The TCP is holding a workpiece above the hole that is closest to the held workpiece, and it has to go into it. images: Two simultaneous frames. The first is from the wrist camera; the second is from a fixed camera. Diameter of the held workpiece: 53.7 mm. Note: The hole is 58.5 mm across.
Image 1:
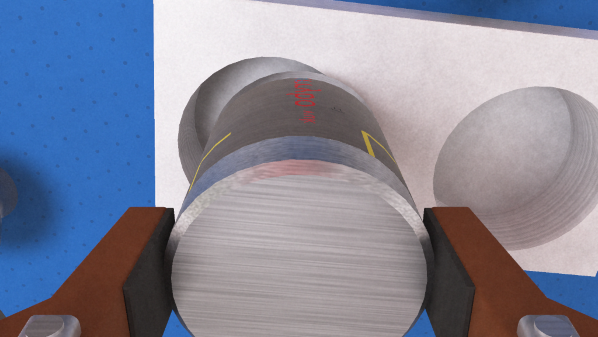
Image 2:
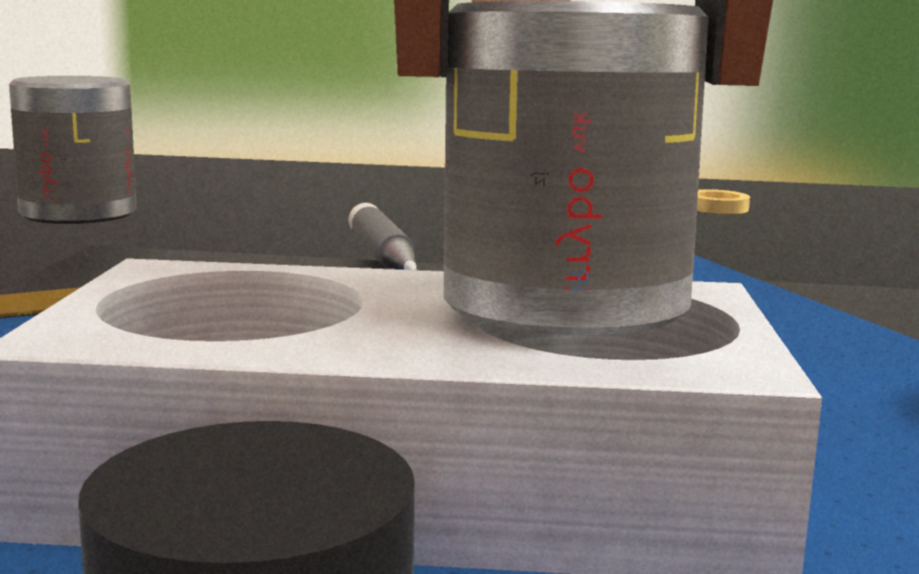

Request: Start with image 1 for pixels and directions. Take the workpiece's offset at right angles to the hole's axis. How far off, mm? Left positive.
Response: -8.5 mm
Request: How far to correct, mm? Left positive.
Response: 8.5 mm
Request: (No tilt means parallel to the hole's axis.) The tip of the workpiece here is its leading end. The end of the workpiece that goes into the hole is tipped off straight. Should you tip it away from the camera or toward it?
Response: away
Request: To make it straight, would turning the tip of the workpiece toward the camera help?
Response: No
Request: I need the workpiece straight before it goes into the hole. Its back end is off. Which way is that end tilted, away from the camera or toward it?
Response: Away from the camera.
